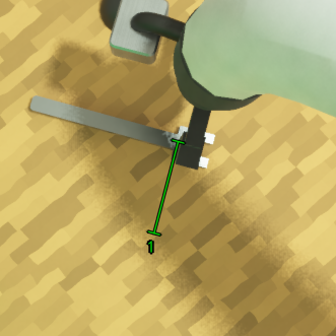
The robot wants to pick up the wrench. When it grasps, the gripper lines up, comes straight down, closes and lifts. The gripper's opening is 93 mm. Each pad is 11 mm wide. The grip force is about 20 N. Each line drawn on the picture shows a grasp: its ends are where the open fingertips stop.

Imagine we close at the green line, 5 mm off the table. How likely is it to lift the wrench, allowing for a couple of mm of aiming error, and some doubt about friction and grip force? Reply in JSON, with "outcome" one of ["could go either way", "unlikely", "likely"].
{"outcome": "unlikely"}
